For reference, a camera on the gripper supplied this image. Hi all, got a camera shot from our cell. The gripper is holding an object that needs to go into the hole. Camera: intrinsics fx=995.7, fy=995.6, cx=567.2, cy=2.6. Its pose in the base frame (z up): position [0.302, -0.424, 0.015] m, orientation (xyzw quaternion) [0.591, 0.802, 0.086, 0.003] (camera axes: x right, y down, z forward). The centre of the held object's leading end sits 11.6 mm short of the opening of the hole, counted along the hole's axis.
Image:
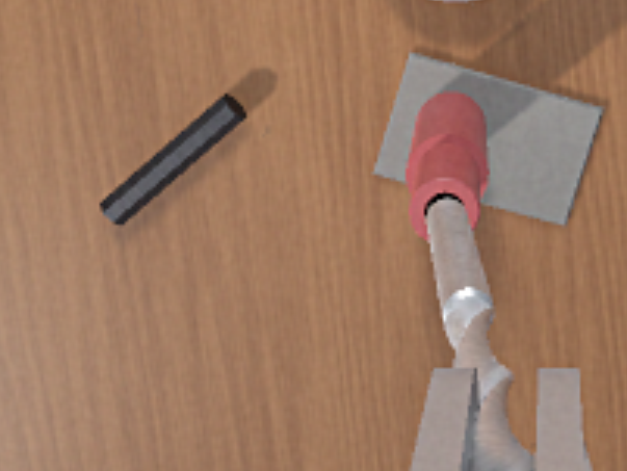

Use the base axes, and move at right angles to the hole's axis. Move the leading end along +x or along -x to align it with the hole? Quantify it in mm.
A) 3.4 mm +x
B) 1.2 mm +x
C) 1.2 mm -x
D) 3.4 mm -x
A

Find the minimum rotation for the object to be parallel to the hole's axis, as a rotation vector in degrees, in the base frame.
[6, 2, 0]

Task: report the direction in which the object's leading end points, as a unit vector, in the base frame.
[0.03, -0.10, -0.99]

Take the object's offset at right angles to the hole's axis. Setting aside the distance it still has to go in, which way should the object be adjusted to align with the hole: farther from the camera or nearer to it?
Farther

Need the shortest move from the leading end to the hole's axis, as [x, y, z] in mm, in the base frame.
[3.4, 0.5, 0.0]

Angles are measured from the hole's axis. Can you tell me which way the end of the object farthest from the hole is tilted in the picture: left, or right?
Right

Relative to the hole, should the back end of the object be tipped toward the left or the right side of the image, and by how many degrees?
Toward the left side, 6 degrees
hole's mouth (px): (444, 212)
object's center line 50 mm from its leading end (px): (478, 357)
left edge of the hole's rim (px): (424, 211)
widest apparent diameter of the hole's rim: 41 px
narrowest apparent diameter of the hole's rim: 39 px
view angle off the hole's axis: 20°
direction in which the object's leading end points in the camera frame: [-0.20, -0.14, 0.97]
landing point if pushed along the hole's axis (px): (447, 194)
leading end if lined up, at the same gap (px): (443, 235)
